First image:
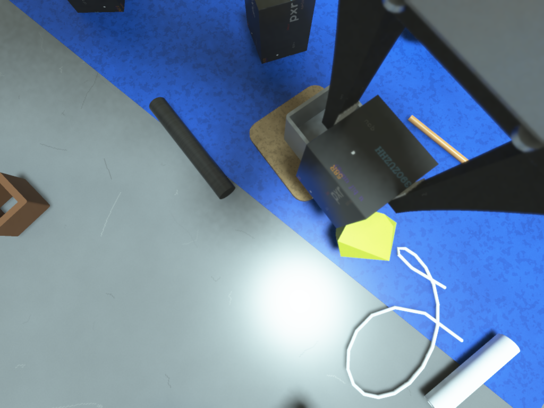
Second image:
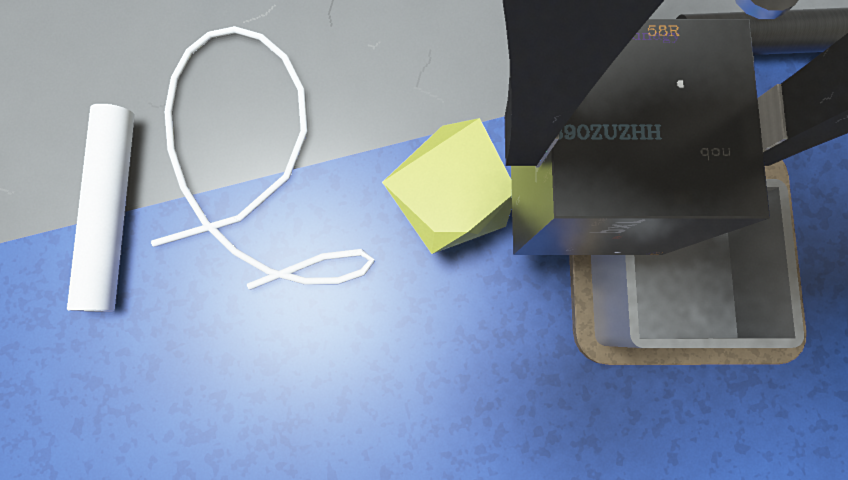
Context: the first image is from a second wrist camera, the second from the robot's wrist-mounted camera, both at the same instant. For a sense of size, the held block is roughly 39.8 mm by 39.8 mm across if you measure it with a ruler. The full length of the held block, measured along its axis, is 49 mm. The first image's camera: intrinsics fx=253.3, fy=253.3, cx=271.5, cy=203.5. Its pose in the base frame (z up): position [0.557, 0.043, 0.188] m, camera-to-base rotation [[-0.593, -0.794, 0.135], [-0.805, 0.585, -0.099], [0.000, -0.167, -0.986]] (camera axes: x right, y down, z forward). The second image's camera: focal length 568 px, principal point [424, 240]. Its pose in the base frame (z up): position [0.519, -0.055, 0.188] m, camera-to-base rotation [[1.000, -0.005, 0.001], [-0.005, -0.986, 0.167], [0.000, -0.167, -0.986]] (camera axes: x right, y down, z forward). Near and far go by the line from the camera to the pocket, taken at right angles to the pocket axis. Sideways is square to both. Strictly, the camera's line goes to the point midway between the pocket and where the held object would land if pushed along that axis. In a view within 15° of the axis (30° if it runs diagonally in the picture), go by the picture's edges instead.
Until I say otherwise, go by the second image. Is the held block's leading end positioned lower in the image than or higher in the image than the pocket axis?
Higher
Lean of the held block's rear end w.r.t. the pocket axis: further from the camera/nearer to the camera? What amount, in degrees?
0°
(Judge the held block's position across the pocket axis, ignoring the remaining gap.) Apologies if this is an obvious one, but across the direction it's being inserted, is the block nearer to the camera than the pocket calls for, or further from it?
nearer
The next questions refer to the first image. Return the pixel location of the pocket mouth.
[334, 123]
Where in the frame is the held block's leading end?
[341, 182]
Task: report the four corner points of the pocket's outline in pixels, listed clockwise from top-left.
[289, 116], [338, 82], [379, 129], [328, 166]
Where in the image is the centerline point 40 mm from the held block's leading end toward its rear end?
[364, 160]
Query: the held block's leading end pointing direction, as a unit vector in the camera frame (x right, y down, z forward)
[0.00, 0.17, 0.99]
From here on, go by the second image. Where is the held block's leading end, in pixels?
[583, 183]
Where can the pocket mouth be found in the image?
[710, 261]
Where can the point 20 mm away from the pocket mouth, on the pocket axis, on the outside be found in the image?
[753, 250]
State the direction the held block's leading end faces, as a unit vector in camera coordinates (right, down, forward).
[0.00, 0.17, 0.99]
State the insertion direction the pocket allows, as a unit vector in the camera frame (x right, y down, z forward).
[0.00, 0.17, 0.99]
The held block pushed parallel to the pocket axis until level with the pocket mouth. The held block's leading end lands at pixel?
[582, 184]
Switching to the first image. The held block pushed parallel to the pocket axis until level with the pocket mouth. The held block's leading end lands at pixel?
[340, 183]
